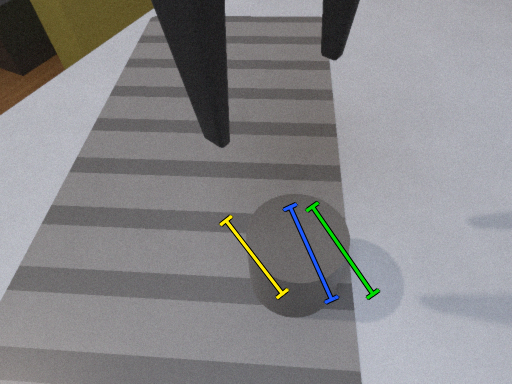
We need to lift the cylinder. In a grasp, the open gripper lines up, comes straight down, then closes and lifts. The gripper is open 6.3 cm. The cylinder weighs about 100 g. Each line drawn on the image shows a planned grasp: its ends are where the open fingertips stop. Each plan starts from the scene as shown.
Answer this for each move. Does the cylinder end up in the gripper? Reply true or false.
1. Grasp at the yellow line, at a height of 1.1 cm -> false
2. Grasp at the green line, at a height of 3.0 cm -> false
